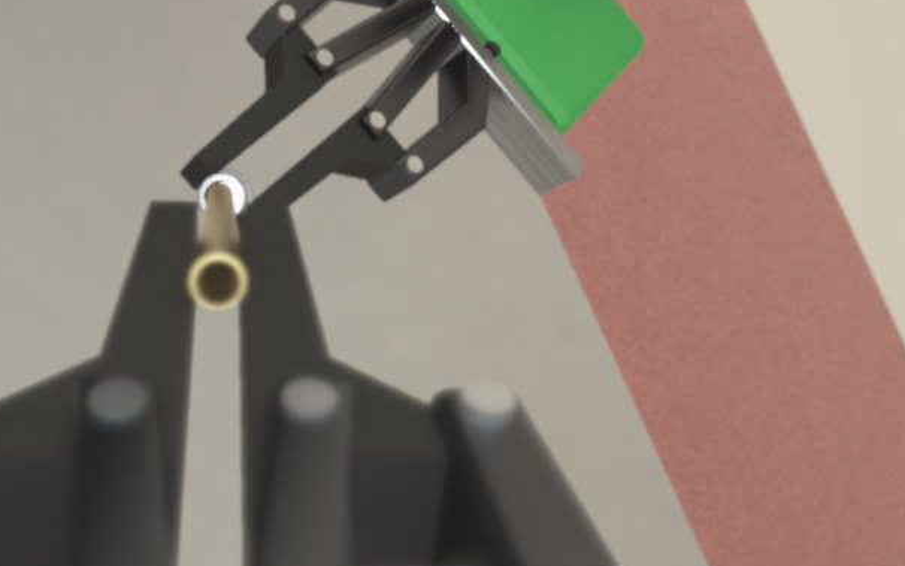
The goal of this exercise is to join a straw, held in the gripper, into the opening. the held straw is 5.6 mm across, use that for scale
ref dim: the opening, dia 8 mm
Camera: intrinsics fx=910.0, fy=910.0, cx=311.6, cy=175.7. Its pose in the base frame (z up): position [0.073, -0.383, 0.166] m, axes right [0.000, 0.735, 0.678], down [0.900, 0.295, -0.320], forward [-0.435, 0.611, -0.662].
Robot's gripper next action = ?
Swing the straw's back end 5 degrees toward the top of the picture, pivoting on its leading end. Then push it straight in.

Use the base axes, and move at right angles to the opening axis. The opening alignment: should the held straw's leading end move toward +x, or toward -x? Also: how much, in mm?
+x, 0.3 mm

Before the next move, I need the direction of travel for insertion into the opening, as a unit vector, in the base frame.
[-0.41, 0.56, -0.71]

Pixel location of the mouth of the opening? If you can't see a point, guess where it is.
(221,196)

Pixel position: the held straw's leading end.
(220,195)

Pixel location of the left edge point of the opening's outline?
(204,196)

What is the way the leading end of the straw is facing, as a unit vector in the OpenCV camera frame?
[-0.10, -0.06, 0.99]

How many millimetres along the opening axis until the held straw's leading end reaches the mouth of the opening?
Hard to tell when looking along the axis: probably 0 to 21 mm. A side view would help.

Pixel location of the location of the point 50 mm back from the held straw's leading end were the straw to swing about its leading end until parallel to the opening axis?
(211,194)

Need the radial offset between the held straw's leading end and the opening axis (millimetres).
0.4 mm
